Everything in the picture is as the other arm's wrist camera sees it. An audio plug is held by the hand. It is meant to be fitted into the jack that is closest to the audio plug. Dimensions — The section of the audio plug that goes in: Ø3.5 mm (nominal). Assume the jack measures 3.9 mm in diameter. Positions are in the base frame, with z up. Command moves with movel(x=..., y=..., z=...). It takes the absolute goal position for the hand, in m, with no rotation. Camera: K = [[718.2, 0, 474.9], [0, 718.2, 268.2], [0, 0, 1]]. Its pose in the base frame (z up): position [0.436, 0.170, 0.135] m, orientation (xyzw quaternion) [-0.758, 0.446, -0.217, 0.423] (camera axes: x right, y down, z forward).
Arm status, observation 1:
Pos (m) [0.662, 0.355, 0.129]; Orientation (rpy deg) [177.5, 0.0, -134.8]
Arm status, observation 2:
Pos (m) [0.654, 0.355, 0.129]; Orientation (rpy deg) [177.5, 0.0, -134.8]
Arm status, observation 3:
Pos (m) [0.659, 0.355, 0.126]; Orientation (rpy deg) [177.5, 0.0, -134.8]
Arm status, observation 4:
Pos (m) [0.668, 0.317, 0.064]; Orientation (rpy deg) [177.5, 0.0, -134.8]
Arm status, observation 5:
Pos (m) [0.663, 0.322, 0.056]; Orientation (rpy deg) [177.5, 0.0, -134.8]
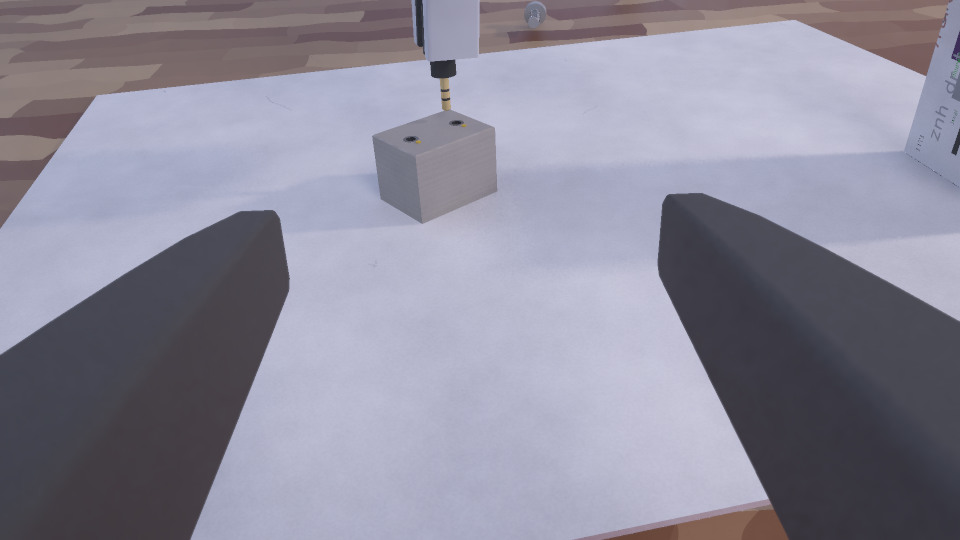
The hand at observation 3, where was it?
[0.659, 0.355, 0.126]

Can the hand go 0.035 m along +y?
movel(x=0.663, y=0.357, z=0.056)
